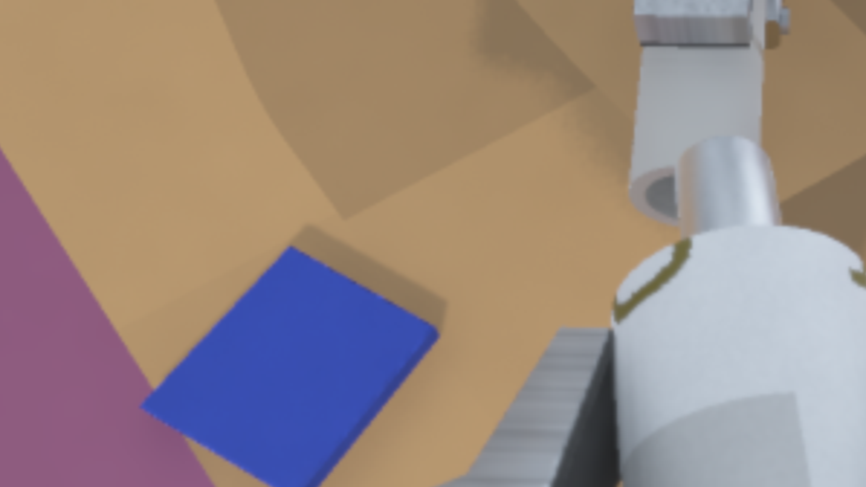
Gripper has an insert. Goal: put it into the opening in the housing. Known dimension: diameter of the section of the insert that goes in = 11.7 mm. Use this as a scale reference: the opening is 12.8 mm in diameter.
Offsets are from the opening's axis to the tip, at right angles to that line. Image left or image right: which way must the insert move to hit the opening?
Image left
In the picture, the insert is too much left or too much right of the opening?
Too much right
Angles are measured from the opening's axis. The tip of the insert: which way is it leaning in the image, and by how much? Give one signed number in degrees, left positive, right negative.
9°
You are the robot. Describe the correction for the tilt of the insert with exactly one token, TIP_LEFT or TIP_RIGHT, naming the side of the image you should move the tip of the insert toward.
TIP_RIGHT
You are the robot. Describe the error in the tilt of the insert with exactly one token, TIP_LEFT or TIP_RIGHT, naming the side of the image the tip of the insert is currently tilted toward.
TIP_LEFT
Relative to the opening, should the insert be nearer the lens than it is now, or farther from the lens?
Farther
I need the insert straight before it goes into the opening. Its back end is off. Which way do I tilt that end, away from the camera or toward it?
Away from the camera.
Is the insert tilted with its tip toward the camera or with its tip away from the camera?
It's tilted 13° with its tip away from the camera.
